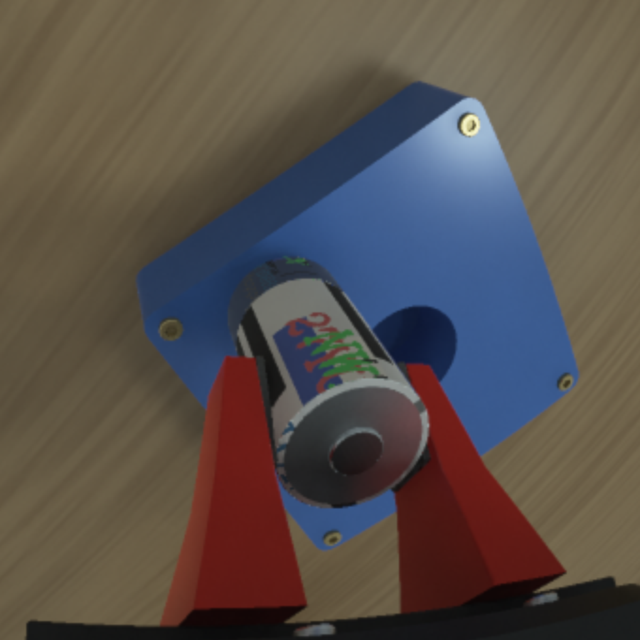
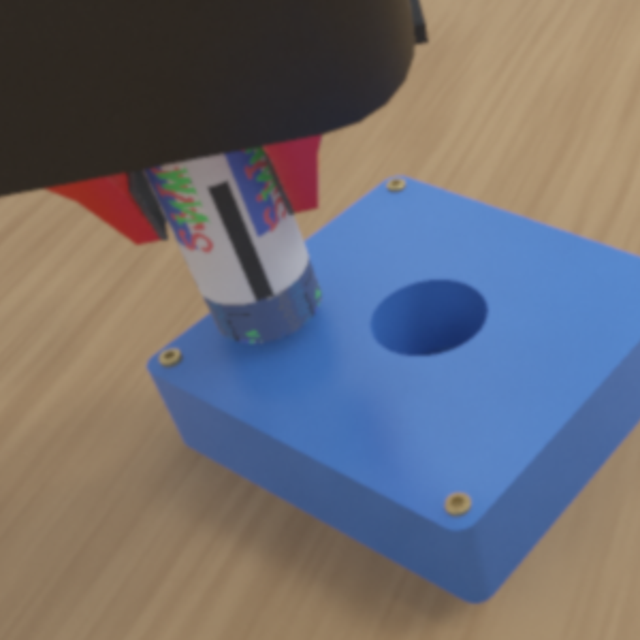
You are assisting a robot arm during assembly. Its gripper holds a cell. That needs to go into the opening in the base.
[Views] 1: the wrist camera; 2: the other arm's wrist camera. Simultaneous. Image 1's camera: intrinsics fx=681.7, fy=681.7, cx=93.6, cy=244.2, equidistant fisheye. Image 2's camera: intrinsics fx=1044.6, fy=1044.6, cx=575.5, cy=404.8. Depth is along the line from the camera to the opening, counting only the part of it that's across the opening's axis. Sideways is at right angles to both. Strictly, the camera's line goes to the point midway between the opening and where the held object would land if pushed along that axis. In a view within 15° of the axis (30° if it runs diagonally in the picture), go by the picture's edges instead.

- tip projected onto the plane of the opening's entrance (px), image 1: (280, 304)

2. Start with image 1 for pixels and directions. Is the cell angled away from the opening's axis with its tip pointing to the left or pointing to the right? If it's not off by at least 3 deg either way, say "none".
none
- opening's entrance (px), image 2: (429, 316)
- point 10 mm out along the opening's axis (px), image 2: (421, 283)

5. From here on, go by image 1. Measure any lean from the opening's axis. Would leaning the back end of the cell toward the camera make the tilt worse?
Yes

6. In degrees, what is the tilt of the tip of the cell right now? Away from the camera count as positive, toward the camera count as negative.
+2°
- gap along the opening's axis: 3.3 mm
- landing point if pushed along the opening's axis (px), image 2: (273, 318)

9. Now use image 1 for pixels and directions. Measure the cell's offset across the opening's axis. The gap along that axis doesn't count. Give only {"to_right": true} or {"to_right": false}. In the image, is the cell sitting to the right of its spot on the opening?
{"to_right": false}

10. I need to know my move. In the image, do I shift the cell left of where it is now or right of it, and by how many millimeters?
Right of it, 17.0 mm
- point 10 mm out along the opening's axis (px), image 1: (424, 378)
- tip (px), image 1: (284, 311)
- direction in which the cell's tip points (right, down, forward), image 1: [0.02, -0.35, 0.94]
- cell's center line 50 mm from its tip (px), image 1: (354, 449)
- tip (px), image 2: (269, 308)
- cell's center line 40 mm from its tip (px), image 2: (209, 165)

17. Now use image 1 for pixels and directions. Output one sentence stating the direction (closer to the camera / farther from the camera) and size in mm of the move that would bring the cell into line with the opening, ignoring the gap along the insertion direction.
Move it 34.8 mm farther from the camera.

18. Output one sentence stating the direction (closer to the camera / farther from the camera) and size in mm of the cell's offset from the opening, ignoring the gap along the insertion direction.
The cell is 34.8 mm closer to the camera.
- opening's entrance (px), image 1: (407, 357)

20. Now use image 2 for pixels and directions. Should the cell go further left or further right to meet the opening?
right

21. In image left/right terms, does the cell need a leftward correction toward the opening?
No
